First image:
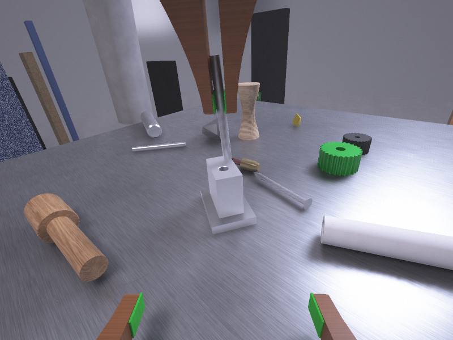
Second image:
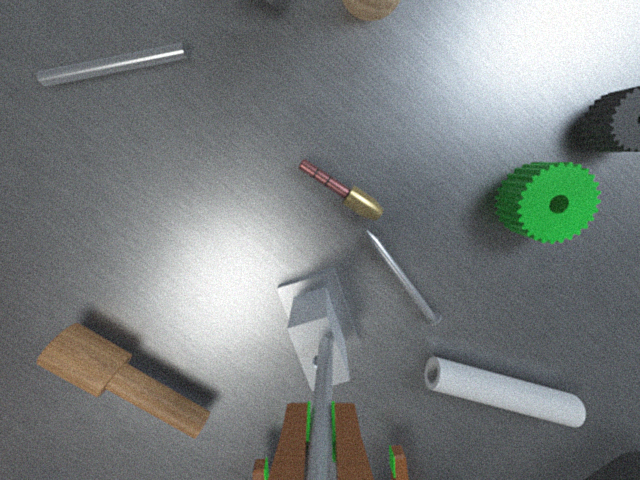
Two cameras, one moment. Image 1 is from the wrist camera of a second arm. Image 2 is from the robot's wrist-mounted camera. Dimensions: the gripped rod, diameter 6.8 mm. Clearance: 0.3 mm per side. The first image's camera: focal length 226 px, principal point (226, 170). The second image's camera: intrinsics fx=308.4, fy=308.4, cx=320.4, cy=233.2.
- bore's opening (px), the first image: (223, 168)
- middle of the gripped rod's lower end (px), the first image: (227, 157)
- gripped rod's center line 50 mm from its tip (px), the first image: (219, 93)
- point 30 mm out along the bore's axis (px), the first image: (220, 130)
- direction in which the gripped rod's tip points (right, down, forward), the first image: [0.12, 0.87, 0.48]
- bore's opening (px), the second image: (320, 361)
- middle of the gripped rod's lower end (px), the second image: (326, 343)
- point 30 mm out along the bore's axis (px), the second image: (320, 411)
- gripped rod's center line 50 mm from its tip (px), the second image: (319, 438)
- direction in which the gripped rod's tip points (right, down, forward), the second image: [0.06, -0.24, 0.97]
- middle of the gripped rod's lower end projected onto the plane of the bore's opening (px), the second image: (326, 339)
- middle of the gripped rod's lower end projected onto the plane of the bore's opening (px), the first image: (227, 161)
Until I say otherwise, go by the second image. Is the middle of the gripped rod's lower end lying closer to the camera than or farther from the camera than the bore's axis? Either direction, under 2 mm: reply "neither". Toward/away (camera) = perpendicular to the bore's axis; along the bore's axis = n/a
closer
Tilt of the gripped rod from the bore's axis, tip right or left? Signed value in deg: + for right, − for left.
3
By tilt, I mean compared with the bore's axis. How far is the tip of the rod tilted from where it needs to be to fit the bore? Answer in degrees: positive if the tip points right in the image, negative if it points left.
+3°
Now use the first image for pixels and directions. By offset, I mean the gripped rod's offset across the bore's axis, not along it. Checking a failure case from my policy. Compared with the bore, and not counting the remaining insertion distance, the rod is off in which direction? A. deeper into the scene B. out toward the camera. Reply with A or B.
A
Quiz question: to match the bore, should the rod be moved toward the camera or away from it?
Toward it
